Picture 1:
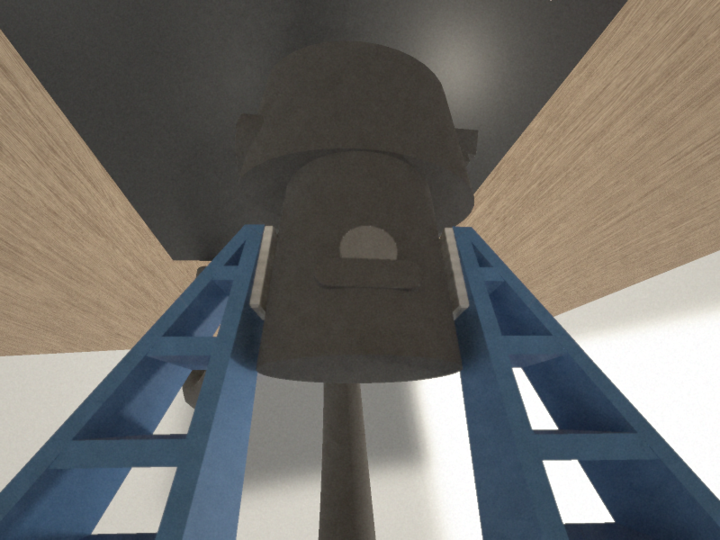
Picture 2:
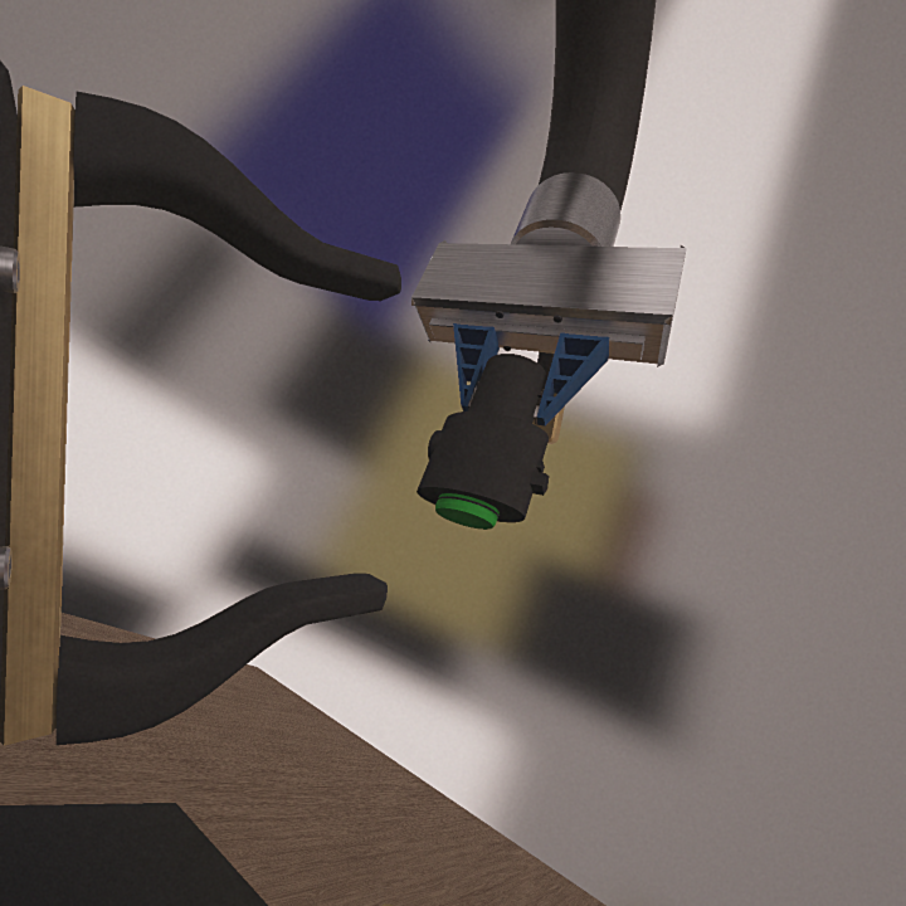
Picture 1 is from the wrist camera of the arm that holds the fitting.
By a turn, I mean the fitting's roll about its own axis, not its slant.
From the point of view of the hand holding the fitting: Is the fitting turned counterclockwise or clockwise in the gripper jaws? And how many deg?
4 deg clockwise
